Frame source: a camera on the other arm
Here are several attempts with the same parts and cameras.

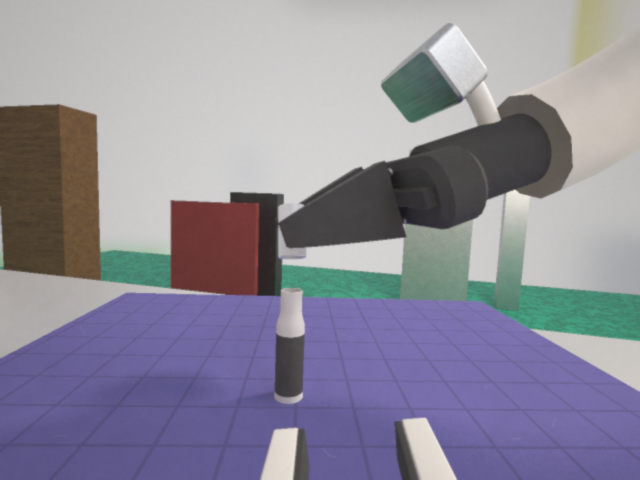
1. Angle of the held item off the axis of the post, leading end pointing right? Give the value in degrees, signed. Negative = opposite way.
2

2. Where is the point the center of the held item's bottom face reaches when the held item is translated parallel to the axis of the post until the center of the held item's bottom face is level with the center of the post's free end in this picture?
(291, 290)

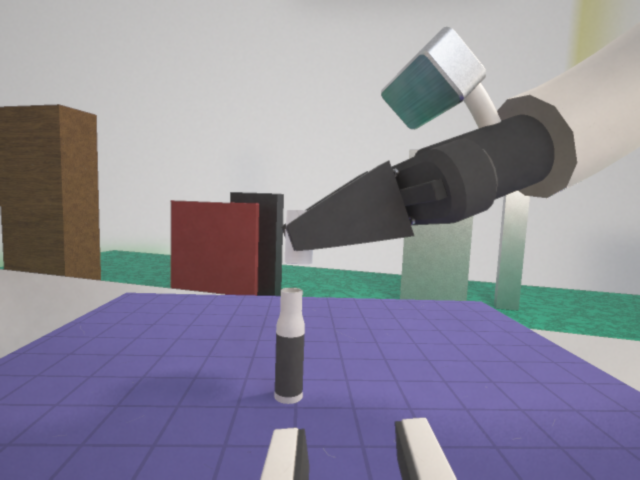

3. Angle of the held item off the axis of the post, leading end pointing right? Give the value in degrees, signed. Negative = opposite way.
-1

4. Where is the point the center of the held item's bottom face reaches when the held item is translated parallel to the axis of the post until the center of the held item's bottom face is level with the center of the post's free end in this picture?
(297, 290)

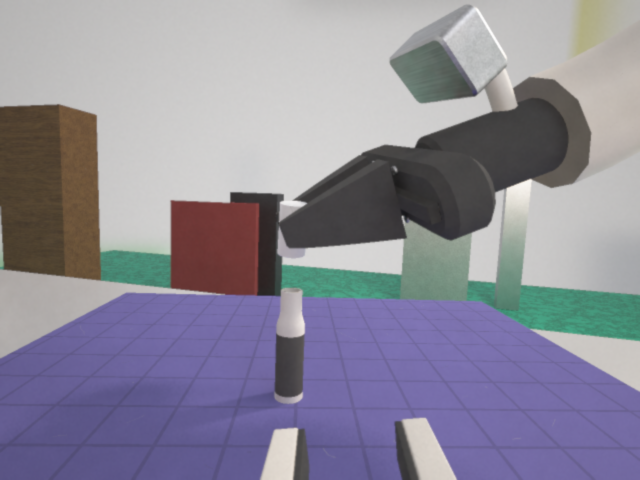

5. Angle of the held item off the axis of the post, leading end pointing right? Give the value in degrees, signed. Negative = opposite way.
-2

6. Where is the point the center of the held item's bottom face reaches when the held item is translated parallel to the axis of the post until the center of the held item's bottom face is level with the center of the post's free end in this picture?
(290, 288)

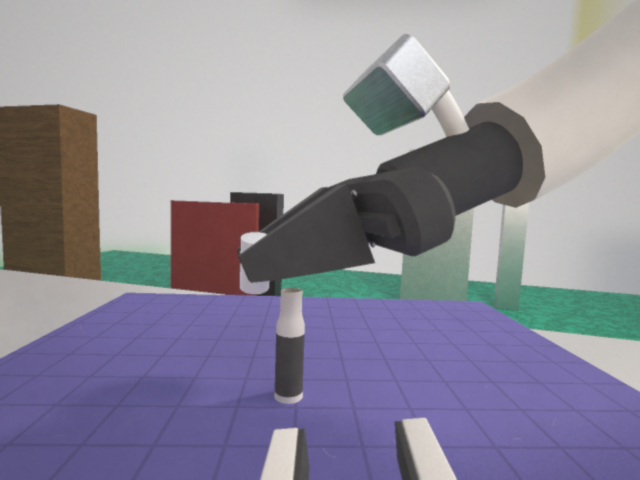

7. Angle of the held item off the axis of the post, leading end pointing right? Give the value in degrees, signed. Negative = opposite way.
-2

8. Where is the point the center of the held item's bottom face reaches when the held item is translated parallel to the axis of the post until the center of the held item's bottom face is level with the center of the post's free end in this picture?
(254, 291)

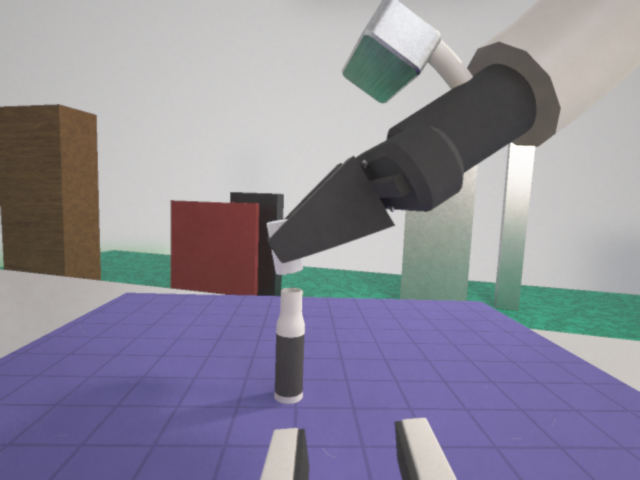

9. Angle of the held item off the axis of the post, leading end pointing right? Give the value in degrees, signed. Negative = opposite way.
12

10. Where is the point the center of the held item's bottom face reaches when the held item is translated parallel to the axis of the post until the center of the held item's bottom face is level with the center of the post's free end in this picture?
(289, 288)

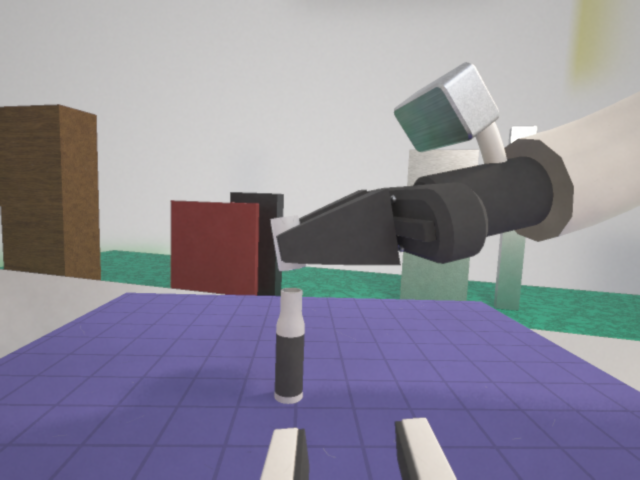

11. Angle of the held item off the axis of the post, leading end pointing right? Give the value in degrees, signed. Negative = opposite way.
11

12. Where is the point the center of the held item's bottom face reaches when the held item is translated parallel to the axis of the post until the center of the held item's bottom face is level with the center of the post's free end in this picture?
(292, 289)

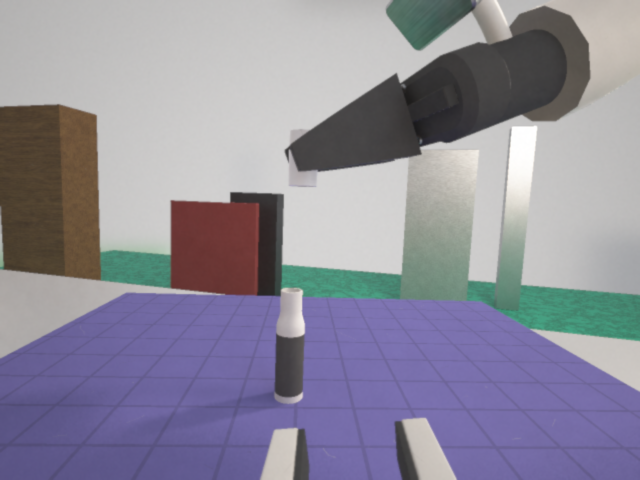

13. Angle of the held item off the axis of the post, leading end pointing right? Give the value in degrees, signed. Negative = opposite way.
0

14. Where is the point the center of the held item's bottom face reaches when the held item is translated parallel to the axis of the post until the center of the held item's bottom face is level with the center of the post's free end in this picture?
(299, 290)

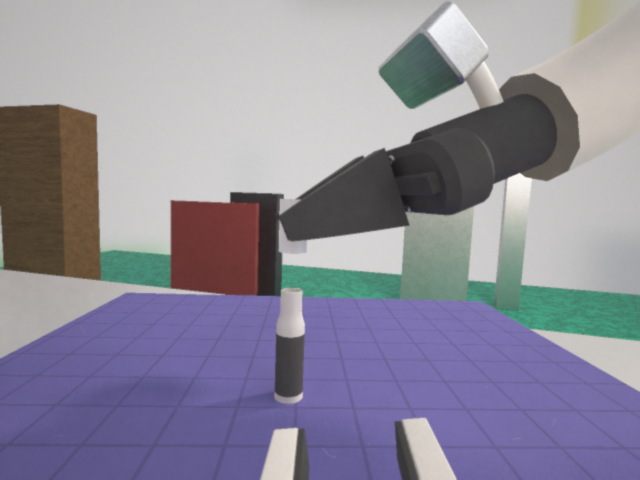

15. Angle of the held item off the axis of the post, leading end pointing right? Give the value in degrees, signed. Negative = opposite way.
0

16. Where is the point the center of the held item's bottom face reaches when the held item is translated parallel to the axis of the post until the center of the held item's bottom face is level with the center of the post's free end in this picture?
(291, 290)
